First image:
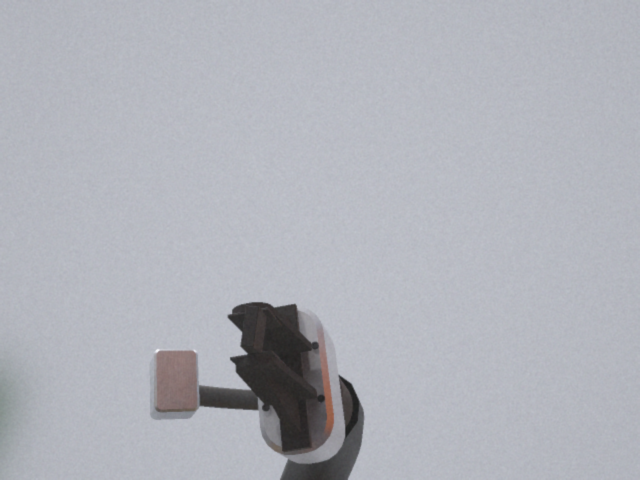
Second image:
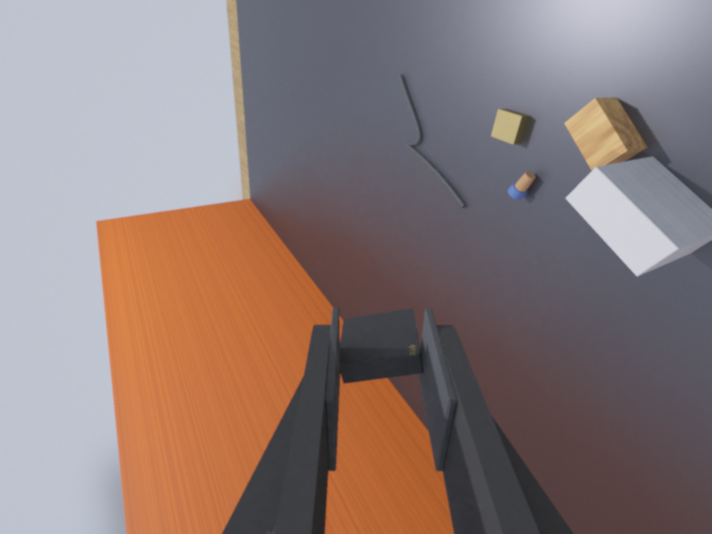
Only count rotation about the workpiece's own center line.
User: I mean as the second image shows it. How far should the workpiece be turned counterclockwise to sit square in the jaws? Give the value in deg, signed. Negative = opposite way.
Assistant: -13
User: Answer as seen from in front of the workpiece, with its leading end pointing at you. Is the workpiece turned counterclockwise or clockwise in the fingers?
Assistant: Clockwise
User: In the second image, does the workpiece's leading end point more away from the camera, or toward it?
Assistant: Away
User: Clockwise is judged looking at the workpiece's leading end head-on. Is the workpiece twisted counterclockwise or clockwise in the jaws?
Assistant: Clockwise
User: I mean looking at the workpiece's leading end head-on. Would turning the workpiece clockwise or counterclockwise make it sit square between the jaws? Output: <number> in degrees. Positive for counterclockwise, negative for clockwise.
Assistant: 13
